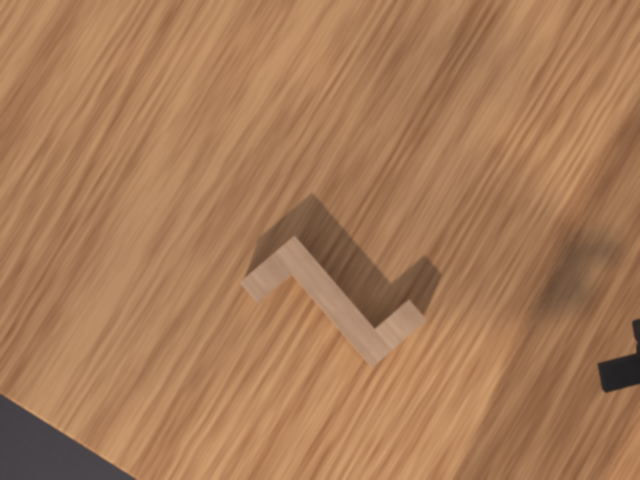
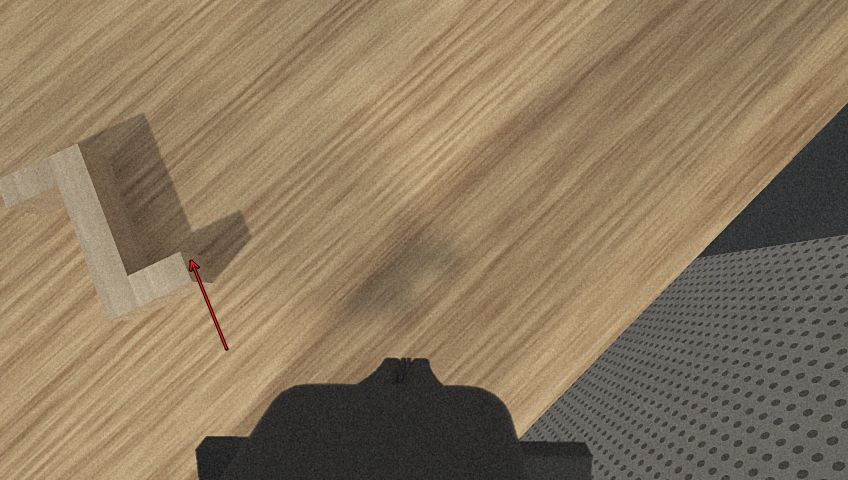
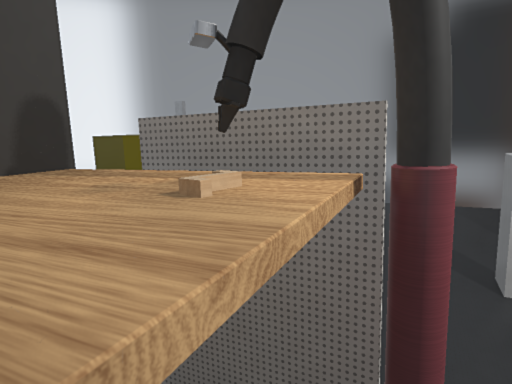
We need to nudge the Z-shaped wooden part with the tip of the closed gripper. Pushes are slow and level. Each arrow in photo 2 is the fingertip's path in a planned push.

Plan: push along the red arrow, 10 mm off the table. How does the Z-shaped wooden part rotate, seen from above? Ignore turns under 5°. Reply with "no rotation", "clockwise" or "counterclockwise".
counterclockwise
